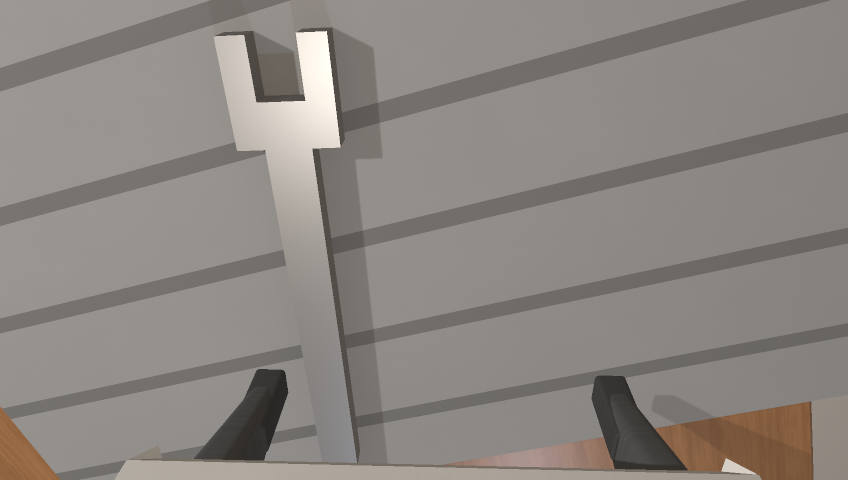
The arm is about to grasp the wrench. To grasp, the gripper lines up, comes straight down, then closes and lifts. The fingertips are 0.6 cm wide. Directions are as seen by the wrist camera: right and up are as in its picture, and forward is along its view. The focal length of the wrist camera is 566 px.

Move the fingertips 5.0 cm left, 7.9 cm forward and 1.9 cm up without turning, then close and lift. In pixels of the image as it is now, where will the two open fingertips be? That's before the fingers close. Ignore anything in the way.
(211, 287) and (410, 290)

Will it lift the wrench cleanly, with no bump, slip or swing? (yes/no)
no

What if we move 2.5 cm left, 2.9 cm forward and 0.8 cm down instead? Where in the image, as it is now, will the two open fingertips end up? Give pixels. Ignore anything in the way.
(229, 384) and (484, 389)

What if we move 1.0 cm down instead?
(287, 418) and (592, 425)

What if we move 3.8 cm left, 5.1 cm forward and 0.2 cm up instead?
(214, 341) and (441, 345)

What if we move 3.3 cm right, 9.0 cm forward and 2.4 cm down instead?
(416, 386) and (608, 389)
